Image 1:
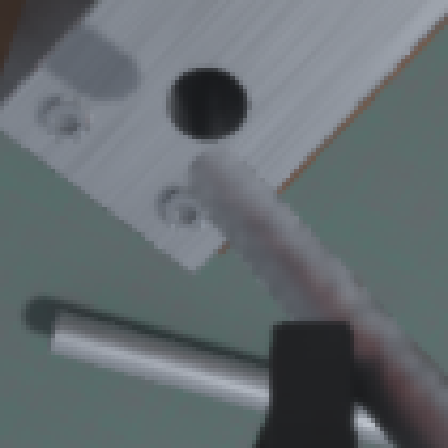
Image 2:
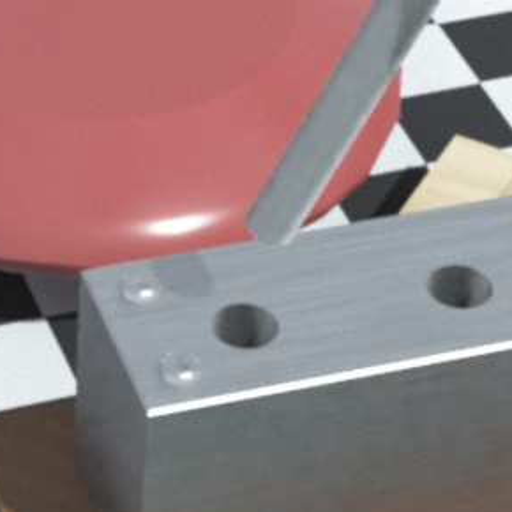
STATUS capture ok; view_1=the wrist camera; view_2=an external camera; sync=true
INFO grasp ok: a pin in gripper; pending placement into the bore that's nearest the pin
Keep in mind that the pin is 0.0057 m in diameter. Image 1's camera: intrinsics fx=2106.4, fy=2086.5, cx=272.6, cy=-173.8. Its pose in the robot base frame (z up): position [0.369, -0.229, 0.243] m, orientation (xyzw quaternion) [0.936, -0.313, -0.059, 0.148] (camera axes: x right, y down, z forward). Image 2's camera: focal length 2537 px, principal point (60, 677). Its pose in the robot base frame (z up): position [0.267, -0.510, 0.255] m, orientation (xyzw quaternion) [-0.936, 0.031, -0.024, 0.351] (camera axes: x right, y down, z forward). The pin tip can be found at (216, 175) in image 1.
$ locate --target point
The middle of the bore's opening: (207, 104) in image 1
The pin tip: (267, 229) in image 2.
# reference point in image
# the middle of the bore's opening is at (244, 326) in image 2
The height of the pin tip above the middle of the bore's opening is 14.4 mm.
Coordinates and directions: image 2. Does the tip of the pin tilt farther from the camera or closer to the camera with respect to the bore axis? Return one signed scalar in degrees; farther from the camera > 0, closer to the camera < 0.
1.2
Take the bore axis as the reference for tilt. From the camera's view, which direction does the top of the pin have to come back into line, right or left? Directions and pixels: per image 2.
Left
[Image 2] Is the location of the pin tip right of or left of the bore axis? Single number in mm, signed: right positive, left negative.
1.3
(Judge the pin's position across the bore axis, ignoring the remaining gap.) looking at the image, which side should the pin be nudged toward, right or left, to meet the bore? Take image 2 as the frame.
left
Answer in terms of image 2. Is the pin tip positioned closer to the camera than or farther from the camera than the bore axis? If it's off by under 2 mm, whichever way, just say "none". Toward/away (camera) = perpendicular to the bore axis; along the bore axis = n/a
none
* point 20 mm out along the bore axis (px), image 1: (196, 208)
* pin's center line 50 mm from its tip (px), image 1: (432, 425)
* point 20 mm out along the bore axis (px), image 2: (259, 184)
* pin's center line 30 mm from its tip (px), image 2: (394, 22)
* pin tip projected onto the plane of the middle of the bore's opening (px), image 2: (256, 330)
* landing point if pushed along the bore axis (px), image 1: (222, 103)
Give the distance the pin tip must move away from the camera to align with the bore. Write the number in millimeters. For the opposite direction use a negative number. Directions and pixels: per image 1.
0.3
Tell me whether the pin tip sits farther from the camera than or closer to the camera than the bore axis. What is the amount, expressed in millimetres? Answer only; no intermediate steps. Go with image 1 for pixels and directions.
closer, 0.3 mm
